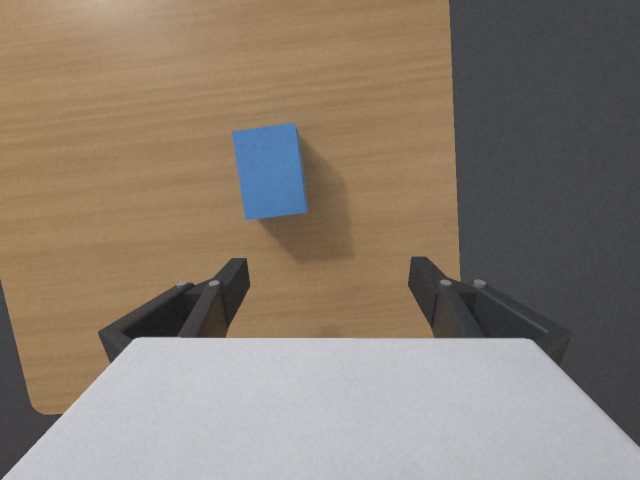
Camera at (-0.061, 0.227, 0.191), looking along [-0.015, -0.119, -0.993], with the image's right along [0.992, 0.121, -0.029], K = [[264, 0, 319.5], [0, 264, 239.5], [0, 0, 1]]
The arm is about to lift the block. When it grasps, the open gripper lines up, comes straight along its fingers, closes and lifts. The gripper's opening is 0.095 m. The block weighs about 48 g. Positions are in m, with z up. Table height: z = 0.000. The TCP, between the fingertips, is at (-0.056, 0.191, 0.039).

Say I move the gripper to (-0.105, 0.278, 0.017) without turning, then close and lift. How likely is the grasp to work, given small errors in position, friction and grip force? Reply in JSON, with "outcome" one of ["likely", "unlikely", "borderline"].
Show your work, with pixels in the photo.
Open fingertips: (195, 122) and (343, 119)
Their height above the table: 0.017 m
Way in: clear.
The fingers overlap it by 0.011 m from their tips.
Width at the pads: 0.039 m
Once gripped, the pads press on it head-on.
Weight: about 48 g
Center of mass: (273, 175)
The pads can hold that.
Answer: {"outcome": "likely"}

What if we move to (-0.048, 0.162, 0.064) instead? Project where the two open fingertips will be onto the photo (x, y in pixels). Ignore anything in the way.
(244, 340) and (431, 341)
